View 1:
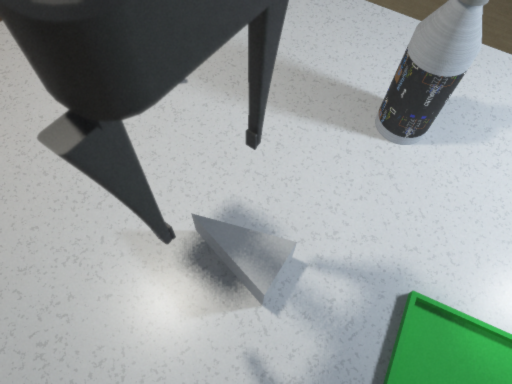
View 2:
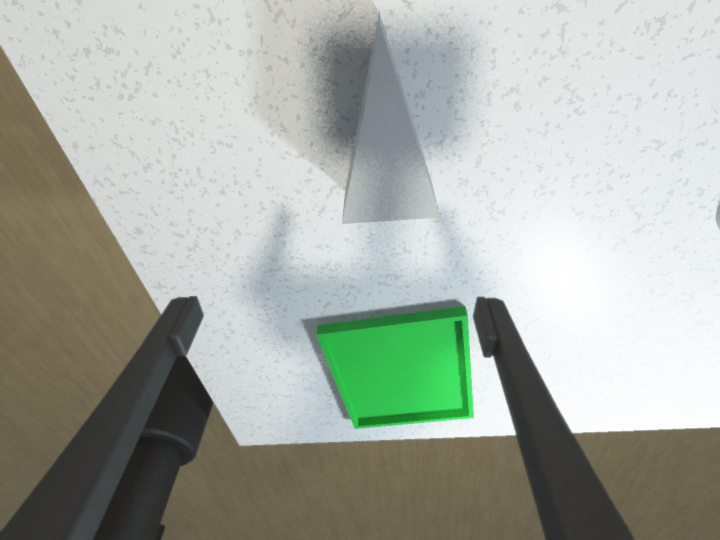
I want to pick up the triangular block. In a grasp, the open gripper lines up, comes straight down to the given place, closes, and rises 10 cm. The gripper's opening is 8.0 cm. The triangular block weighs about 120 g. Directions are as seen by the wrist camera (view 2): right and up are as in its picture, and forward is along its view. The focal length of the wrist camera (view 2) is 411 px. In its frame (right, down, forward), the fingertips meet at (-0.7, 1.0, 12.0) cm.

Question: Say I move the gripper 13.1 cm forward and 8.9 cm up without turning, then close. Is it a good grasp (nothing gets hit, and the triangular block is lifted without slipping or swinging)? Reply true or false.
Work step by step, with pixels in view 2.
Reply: Open fingertips: (282, 142) and (413, 141)
Their height above the table: 1.1 cm
Way in: a finger hits the triangular block at (421, 170).
Answer: false
